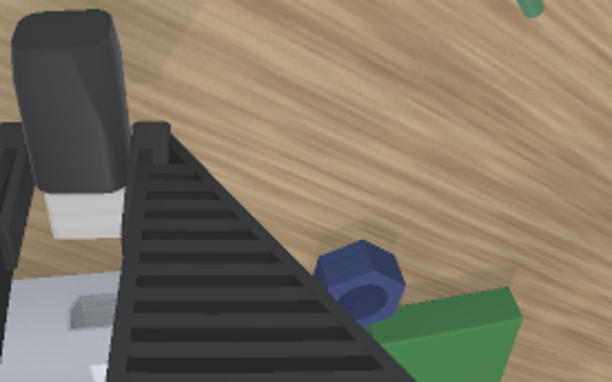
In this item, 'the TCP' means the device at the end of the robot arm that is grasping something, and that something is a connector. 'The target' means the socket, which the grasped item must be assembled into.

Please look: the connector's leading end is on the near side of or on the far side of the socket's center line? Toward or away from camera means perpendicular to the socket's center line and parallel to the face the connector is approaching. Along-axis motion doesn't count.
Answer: near side

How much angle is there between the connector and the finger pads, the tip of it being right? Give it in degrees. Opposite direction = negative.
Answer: 2.0

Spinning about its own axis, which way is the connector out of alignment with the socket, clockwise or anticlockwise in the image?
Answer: It's out clockwise.

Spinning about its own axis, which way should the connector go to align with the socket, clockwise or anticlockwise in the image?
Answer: It should go anticlockwise.

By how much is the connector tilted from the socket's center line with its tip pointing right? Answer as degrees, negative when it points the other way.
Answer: 1.8

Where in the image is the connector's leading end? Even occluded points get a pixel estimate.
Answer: [94, 224]

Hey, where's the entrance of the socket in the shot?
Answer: [104, 310]

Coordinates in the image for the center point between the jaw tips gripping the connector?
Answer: [85, 141]

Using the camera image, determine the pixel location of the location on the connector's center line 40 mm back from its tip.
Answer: [64, 42]

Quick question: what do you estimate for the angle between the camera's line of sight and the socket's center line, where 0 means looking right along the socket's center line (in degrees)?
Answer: 39.7 degrees

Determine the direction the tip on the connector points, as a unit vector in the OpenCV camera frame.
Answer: [0.04, 0.77, 0.64]

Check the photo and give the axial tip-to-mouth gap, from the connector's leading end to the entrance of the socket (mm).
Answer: 29.3 mm

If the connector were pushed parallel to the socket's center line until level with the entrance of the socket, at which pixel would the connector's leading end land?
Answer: [107, 321]

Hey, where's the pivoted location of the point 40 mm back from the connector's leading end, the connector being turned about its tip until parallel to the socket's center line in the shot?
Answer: [72, 44]
